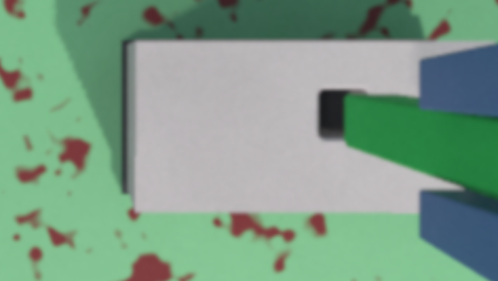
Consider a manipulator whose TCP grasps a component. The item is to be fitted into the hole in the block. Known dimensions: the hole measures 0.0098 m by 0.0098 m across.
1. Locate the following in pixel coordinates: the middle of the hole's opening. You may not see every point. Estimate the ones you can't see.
x=343, y=113

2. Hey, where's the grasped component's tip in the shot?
x=371, y=120

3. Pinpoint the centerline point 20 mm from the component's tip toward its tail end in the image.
x=411, y=129

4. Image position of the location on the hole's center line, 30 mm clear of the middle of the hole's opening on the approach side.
x=392, y=122

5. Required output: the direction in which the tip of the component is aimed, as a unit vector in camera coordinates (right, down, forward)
[0.01, -0.02, 1.00]

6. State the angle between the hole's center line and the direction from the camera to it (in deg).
15.1

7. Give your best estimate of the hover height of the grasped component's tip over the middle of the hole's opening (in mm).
24.6

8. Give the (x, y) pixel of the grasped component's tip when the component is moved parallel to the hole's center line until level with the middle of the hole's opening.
x=334, y=113

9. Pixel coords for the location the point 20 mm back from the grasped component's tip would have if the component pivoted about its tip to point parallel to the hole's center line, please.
x=411, y=128

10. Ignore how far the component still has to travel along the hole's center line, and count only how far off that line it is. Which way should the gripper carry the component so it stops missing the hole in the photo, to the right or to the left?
It should carry it to the right.

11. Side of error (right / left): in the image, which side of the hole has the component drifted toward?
Left

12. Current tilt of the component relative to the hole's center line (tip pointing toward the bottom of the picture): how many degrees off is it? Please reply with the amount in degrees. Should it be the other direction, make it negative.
-0.8
